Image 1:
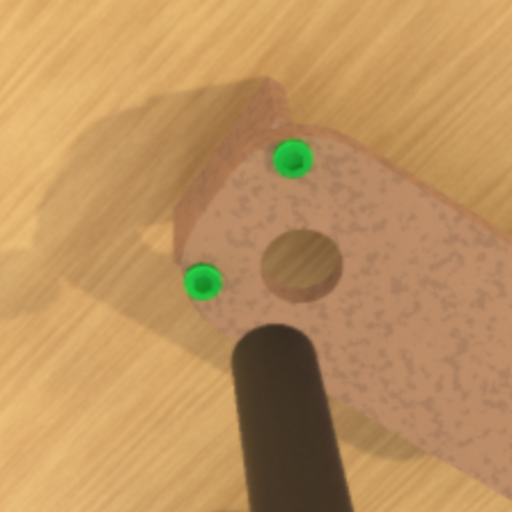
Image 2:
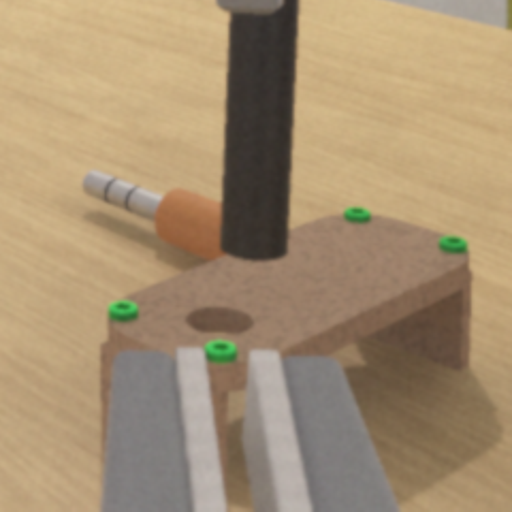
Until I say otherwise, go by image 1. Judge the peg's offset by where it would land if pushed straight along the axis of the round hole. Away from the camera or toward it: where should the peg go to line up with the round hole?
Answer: Toward it

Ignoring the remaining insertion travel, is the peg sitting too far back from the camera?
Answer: Yes.

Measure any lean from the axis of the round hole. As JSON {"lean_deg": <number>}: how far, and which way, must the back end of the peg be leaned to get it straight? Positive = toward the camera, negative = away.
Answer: {"lean_deg": 2}

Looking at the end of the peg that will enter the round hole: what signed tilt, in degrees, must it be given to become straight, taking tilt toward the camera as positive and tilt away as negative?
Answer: -2°

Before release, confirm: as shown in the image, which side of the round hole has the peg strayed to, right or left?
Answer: Left

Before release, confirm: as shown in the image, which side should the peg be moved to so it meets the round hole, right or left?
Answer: Right
